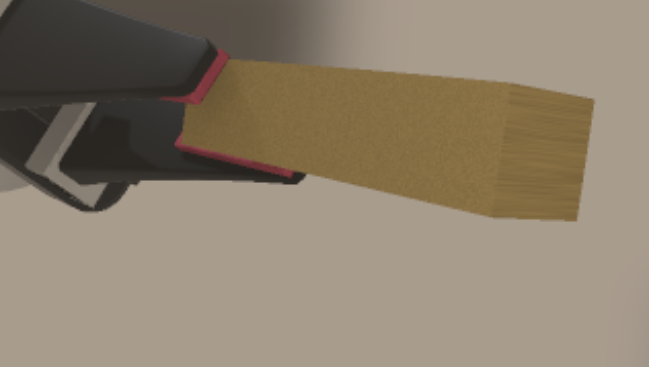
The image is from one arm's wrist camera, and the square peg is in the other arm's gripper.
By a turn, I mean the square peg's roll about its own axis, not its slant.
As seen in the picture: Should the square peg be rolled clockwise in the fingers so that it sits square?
Yes

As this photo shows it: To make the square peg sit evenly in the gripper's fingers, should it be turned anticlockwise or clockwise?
Clockwise

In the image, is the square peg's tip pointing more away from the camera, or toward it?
Toward

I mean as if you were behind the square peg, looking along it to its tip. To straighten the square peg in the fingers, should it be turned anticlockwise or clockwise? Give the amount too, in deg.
Anticlockwise, 28°

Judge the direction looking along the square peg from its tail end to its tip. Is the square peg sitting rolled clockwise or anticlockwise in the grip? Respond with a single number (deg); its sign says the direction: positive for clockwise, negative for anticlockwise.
28
